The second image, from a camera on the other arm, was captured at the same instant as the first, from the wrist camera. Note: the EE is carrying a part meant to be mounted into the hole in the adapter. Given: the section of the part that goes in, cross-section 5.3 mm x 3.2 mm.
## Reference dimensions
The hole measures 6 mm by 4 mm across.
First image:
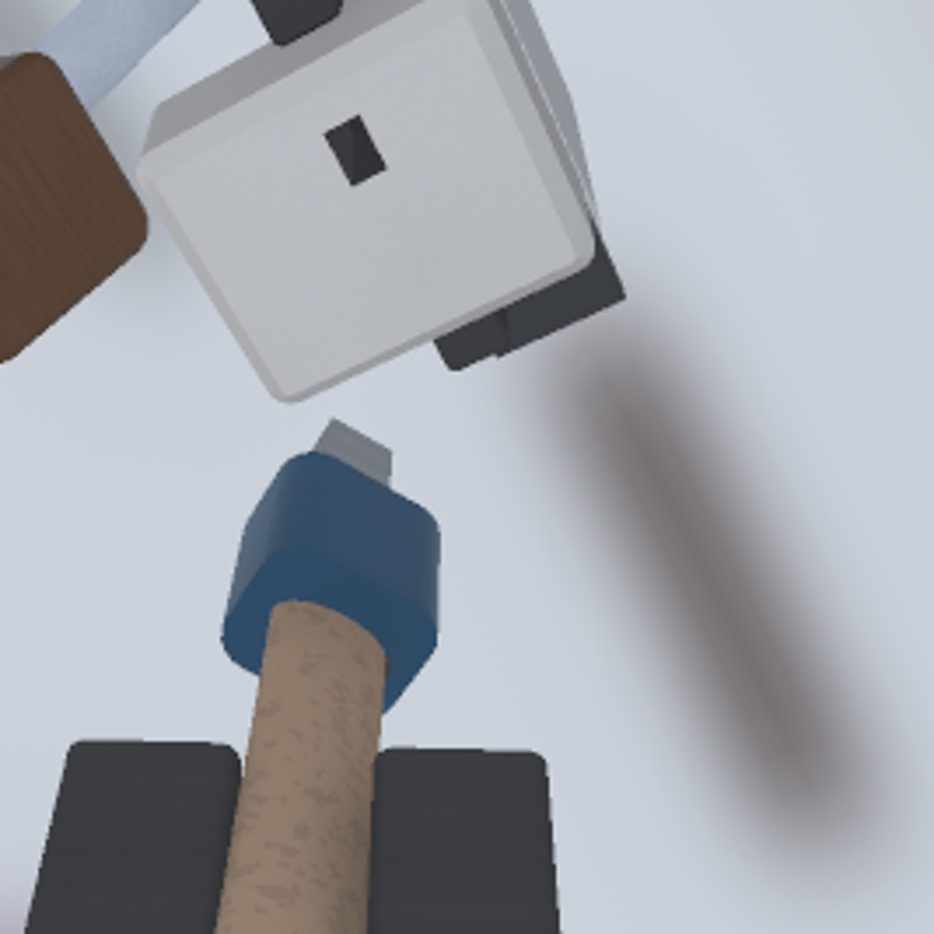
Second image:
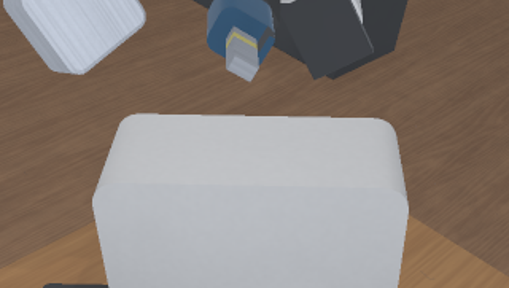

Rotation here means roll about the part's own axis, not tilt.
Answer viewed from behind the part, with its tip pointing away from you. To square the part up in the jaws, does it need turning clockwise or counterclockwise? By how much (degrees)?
counterclockwise, 30°
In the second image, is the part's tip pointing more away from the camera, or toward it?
toward
